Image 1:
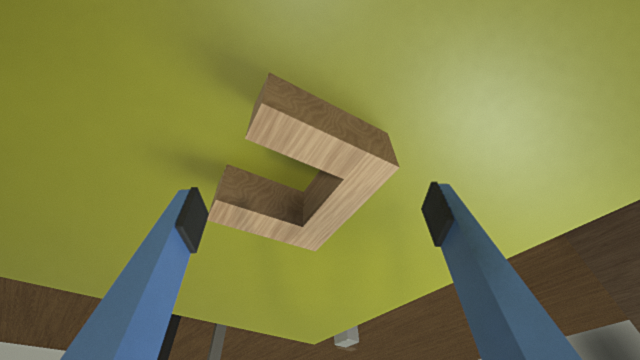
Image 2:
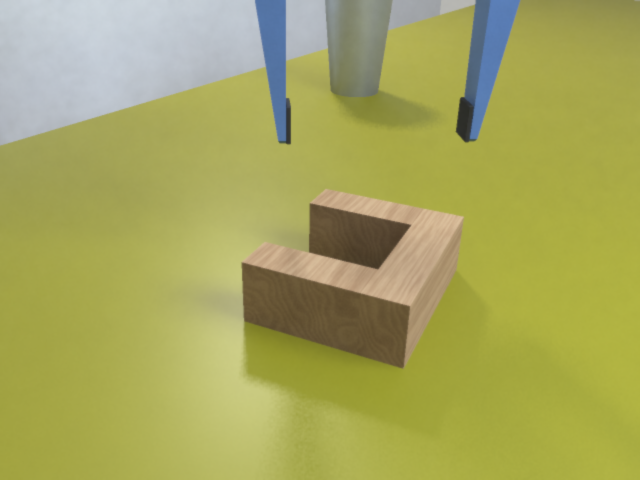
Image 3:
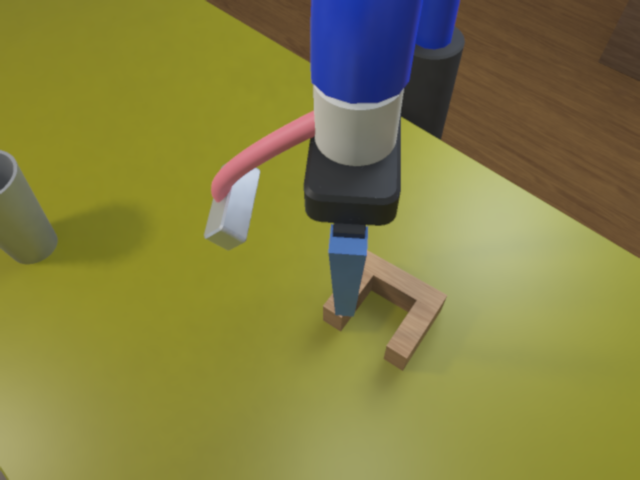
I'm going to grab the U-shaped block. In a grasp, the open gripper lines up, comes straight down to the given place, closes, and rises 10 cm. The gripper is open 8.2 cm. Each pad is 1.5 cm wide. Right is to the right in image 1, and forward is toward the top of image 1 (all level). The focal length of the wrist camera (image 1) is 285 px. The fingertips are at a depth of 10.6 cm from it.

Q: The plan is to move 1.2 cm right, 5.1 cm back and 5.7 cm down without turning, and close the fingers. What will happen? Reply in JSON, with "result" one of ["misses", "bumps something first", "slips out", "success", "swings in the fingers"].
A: {"result": "bumps something first"}

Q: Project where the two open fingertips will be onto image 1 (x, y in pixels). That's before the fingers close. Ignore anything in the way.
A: [269, 187] and [397, 184]

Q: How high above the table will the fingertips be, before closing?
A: 0.8 cm

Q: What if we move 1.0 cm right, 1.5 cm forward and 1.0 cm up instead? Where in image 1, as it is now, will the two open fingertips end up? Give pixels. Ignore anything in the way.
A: [216, 192] and [480, 186]

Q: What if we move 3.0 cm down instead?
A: [222, 149] and [405, 145]
